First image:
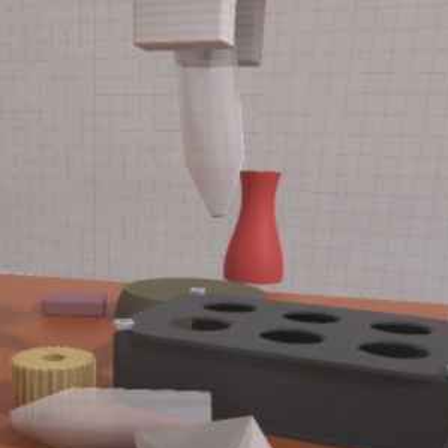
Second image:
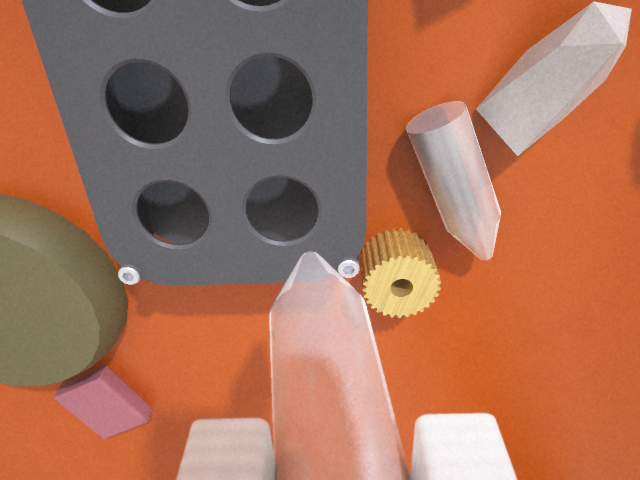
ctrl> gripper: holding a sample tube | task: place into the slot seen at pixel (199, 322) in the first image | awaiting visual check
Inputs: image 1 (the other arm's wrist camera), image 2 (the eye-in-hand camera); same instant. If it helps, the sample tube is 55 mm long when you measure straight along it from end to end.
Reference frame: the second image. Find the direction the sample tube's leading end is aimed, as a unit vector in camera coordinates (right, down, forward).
[-0.11, -0.61, 0.78]
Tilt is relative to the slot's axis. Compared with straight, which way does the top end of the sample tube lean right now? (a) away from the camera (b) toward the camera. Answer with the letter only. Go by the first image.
b
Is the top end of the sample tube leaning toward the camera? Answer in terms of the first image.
Yes
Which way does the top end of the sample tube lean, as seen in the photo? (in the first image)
Left
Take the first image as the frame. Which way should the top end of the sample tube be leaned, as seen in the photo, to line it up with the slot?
Right
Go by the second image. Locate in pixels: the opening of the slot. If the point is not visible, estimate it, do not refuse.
(281, 212)
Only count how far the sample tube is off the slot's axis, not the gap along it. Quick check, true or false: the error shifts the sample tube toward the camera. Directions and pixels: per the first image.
True
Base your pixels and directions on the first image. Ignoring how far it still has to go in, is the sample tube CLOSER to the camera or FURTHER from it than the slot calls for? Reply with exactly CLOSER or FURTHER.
CLOSER
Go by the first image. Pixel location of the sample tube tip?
(218, 216)
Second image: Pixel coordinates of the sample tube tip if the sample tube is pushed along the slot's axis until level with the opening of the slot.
(314, 185)
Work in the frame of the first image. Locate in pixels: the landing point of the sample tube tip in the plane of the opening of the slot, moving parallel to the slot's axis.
(212, 331)
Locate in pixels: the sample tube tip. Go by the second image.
(310, 259)
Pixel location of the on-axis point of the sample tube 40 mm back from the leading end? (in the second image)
(335, 434)
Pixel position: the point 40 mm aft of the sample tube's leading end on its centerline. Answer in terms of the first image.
(206, 77)
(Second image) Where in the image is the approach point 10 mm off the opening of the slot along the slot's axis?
(278, 229)
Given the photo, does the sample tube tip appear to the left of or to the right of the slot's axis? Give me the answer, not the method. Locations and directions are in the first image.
Right
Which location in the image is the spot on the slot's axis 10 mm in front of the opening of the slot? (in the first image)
(201, 294)
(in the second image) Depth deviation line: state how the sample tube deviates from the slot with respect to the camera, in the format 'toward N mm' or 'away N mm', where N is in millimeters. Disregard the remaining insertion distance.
toward 10 mm
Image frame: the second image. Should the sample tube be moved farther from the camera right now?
Yes
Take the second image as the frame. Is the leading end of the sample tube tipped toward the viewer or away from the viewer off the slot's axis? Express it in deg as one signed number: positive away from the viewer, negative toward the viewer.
-5.3
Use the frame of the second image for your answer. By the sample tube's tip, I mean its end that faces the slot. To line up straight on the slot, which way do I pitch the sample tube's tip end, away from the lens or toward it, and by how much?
Away from the lens, 5.3°
